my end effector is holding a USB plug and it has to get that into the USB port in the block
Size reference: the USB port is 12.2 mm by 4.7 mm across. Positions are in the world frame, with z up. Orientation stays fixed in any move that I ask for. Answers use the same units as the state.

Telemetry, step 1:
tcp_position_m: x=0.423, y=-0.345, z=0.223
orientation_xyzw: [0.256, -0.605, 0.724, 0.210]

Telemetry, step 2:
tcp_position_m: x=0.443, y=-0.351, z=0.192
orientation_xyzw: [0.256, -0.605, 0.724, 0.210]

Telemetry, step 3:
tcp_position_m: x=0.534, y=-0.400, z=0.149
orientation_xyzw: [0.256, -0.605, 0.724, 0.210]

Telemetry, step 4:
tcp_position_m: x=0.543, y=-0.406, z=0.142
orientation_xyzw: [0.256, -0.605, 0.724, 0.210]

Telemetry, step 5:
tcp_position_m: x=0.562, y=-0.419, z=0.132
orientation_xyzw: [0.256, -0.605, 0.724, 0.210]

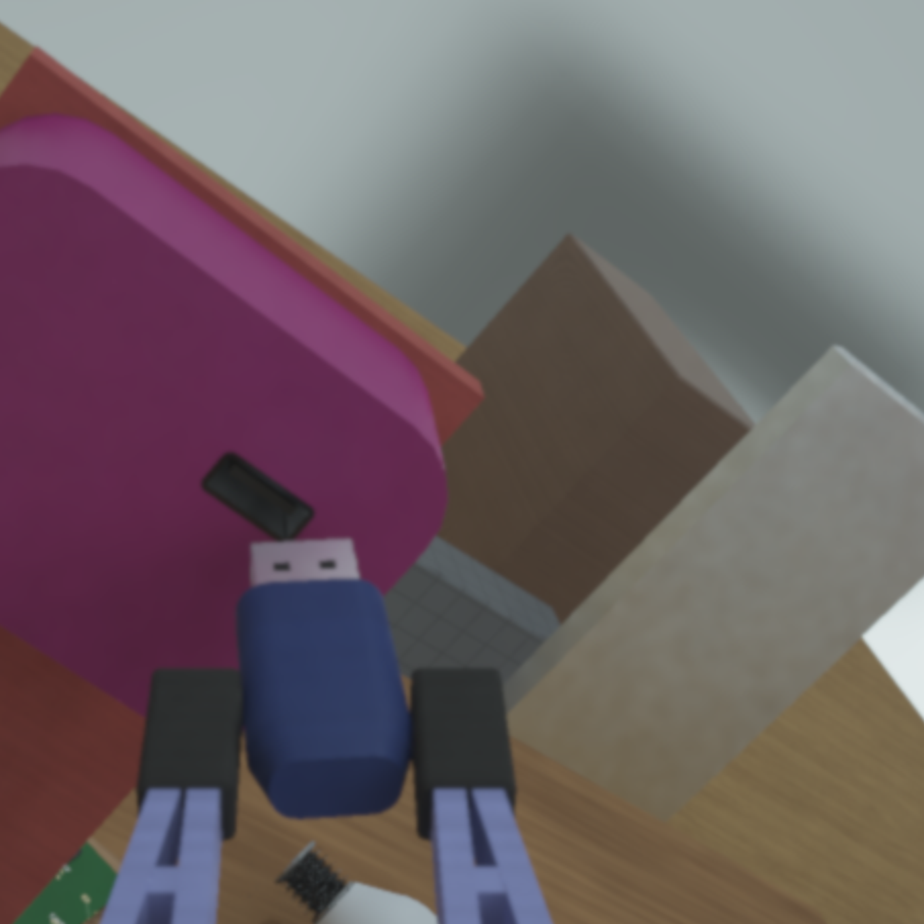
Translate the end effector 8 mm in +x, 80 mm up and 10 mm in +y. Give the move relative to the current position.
x=0.008, y=0.010, z=0.080
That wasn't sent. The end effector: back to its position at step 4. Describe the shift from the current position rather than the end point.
x=-0.019, y=0.013, z=0.010
